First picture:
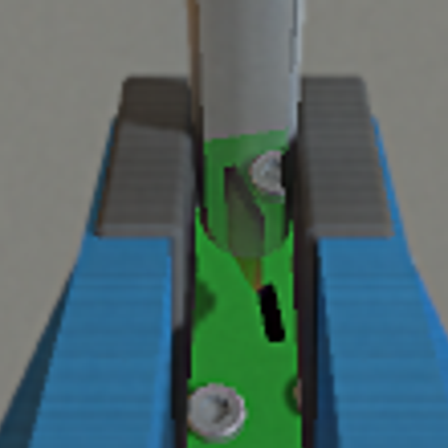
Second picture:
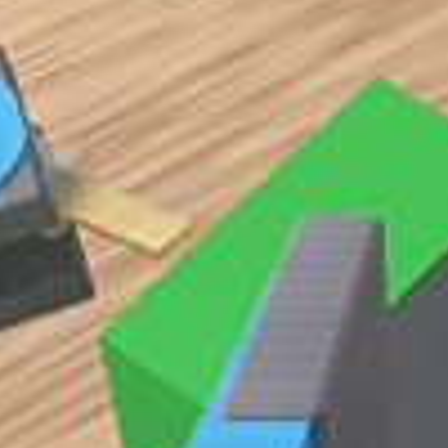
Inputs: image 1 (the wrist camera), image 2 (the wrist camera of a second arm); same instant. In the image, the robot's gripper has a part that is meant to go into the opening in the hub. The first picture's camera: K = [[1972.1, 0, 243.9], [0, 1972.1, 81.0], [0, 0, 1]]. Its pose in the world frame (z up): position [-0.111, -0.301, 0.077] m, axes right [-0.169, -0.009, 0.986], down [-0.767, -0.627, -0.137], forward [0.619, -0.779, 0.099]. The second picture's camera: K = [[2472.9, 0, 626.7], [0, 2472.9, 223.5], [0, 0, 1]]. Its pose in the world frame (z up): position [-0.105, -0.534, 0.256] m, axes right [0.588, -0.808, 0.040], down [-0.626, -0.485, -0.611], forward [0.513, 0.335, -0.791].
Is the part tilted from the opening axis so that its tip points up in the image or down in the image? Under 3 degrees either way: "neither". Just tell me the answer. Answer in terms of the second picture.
Up

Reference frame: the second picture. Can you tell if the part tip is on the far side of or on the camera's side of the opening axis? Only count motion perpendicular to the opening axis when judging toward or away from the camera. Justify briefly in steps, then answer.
The second picture: tip at (175, 241), opening at (232, 271)
The first picture: tip at (244, 265), opening at (270, 312)
Let g be the gap along the axis, d the offset away from the second picture's camera, and s the offset downward in the second picture
s ≈ 0.5 mm
In the second picture it looks 5.3 mm out along the axis: 0.89 g - 0.45 d = 5.3
In the first picture it looks -2.2 mm across the axis (right is positive): -0.96 d - 0.28 s = -2.2
Solving: g = 7.0 mm, d = 2.1 mm
So: Far side

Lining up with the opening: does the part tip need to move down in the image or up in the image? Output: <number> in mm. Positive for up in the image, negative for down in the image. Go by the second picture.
0.5

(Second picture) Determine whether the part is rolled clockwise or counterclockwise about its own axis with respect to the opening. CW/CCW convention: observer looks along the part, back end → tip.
Counterclockwise

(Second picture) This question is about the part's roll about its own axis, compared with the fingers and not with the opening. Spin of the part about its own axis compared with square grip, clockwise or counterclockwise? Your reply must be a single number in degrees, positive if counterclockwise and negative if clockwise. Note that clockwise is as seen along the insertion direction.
27

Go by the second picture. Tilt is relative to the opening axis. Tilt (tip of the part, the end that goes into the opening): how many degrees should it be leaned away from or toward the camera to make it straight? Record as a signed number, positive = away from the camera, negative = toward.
-3°

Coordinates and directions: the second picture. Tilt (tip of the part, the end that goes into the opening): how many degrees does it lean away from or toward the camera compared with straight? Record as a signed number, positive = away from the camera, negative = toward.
3°
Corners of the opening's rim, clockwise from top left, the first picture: (255, 285), (274, 282), (286, 340), (267, 343)
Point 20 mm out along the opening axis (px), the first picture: (271, 171)
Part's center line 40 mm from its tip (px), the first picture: (244, 14)
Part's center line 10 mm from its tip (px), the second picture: (74, 198)
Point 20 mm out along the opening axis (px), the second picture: (53, 154)
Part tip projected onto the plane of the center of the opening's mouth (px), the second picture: (239, 282)
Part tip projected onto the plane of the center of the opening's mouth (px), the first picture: (245, 311)
